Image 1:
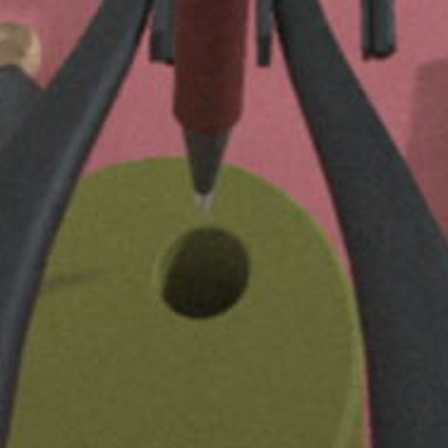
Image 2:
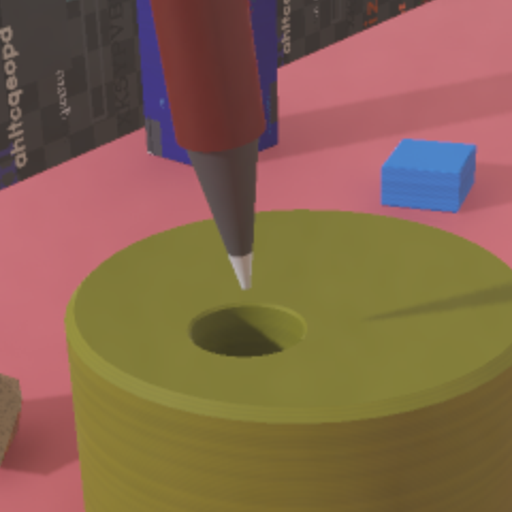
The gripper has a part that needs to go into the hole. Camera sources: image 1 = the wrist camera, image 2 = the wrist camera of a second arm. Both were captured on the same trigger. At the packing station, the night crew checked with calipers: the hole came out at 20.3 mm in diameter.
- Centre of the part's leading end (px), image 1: (202, 212)
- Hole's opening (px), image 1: (202, 269)
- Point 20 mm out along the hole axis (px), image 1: (194, 206)
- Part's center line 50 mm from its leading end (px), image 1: (211, 22)
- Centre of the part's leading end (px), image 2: (246, 287)
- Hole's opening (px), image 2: (247, 328)
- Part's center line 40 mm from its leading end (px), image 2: (209, 62)
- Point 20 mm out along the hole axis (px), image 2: (243, 223)
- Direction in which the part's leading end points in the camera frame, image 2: [0.15, 0.83, 0.54]
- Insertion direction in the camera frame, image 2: [0.03, 0.89, 0.46]
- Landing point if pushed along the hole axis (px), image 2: (248, 343)
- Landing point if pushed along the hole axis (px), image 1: (206, 245)

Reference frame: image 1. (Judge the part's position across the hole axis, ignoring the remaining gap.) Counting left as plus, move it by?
2 mm

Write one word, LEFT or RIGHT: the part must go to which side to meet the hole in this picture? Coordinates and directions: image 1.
LEFT

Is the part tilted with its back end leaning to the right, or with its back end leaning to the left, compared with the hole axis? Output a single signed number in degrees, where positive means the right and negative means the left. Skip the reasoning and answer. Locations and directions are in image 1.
8

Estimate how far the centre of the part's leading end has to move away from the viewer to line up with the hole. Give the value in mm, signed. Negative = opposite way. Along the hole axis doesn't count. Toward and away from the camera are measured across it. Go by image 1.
-5

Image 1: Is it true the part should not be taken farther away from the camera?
Yes

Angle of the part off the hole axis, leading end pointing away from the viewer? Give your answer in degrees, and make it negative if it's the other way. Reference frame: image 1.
-3

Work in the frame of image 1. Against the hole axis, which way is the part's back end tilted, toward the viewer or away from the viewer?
Away

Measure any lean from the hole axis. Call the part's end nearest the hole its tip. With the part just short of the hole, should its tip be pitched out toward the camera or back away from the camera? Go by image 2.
Out toward the camera

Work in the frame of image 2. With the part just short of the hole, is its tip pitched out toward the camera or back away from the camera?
Back away from the camera
